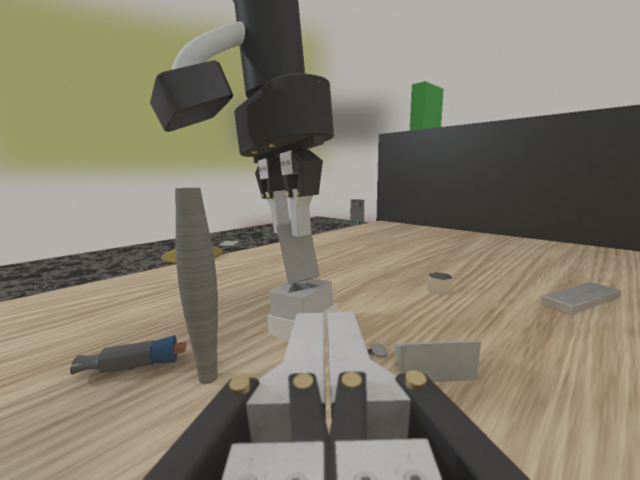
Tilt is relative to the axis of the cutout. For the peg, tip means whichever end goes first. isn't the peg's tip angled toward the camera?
yes

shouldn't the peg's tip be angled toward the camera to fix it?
no

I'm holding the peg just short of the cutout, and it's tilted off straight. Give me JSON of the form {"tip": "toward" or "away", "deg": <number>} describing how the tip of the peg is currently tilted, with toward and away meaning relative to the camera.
{"tip": "toward", "deg": 5.6}

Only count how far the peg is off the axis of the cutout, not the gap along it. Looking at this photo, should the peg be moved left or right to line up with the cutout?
It should be moved left.

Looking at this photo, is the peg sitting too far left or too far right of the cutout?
It's sitting too far right.

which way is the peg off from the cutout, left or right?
right

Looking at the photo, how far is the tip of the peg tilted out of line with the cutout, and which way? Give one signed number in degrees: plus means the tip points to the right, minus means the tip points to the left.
5.2°
